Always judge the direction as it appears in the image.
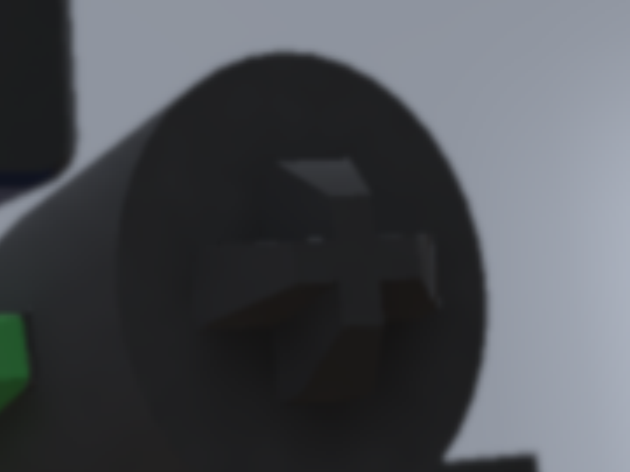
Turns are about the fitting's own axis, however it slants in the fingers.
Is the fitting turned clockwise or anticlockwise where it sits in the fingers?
Clockwise
